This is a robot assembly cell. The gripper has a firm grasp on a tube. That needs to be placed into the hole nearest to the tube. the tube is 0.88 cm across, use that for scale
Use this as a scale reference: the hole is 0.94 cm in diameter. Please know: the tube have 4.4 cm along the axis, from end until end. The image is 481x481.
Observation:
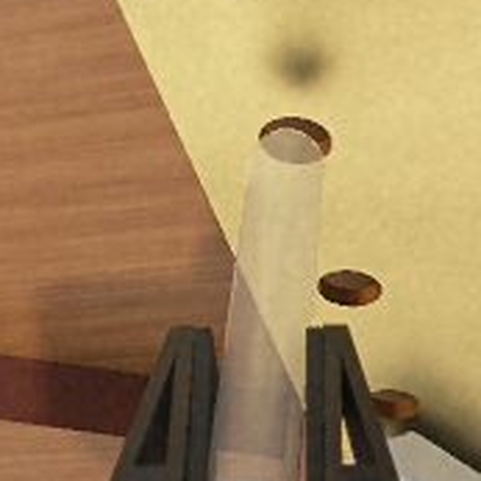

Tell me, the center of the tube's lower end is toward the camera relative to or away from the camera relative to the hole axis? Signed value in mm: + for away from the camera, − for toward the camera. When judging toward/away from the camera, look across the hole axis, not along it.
-6
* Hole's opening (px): [295, 141]
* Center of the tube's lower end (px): [289, 138]
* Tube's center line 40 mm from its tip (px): [254, 457]
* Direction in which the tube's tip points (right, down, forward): [0.09, -0.68, 0.72]
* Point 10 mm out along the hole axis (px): [288, 206]
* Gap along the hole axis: 5 mm
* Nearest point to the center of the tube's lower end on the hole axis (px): [292, 170]
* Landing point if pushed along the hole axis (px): [293, 108]
